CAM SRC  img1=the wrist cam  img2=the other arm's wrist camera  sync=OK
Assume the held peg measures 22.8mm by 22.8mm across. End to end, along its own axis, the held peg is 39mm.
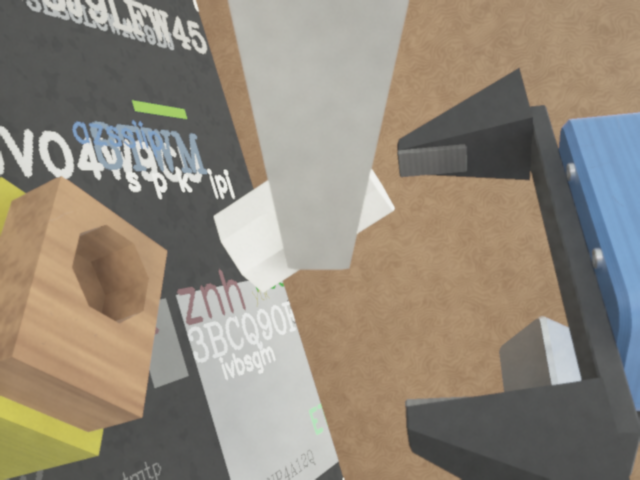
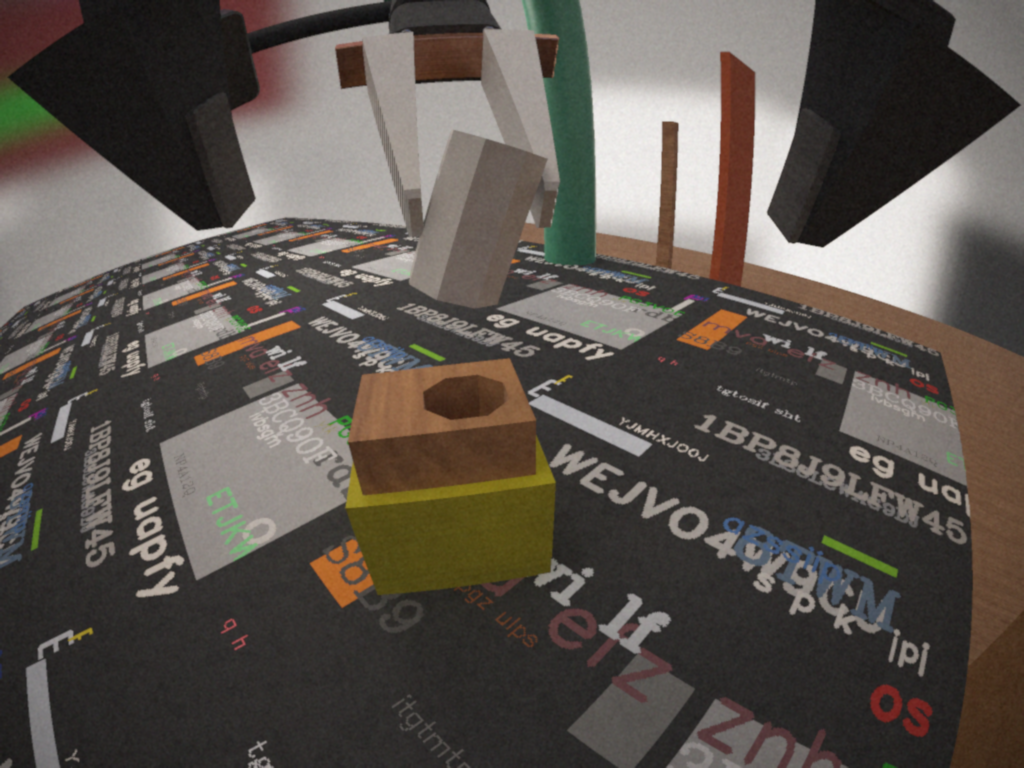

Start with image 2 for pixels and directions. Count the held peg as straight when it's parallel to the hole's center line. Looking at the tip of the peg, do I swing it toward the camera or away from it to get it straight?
Toward

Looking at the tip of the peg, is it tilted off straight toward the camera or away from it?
Away

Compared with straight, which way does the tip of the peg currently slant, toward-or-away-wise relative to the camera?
Away from the camera

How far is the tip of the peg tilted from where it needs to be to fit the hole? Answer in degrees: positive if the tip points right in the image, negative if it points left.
-19.6°

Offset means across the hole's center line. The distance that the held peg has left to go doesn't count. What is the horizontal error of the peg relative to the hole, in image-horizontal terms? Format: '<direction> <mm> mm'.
left 1 mm

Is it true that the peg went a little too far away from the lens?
No

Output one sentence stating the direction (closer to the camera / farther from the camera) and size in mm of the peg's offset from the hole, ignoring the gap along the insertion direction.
The peg is 9 mm closer to the camera.
